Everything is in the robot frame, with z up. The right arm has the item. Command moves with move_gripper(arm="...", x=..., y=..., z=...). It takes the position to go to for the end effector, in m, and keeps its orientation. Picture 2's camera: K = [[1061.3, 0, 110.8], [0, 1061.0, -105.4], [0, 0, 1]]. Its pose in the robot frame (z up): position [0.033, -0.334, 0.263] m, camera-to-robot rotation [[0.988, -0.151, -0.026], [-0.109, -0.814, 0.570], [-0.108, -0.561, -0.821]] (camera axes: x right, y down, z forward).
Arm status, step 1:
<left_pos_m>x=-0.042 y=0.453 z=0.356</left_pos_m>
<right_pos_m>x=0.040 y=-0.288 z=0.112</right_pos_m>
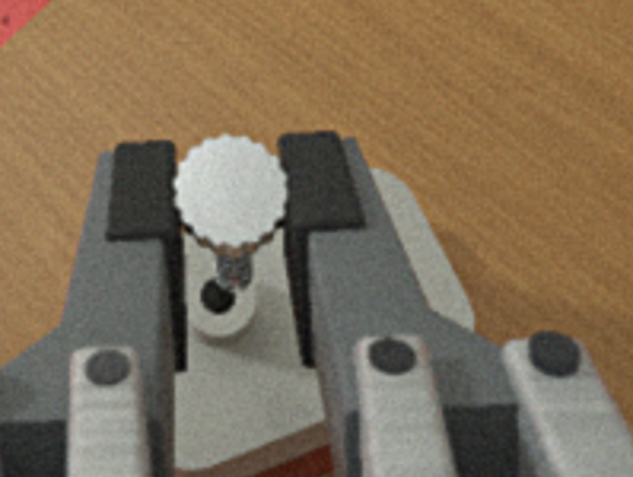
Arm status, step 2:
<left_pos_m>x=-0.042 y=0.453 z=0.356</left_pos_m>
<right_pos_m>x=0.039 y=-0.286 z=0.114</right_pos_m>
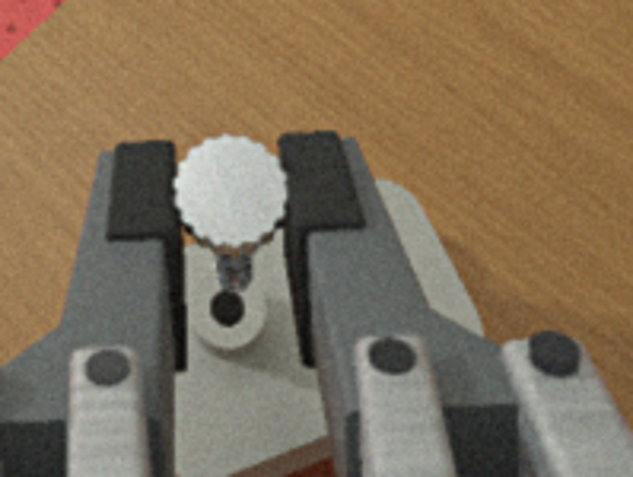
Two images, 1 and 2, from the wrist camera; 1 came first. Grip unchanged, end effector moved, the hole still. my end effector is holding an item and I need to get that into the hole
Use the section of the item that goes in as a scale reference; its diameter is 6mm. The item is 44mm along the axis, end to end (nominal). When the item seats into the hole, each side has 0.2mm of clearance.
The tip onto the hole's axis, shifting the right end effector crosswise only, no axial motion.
move_gripper(arm="right", x=0.037, y=-0.286, z=0.114)
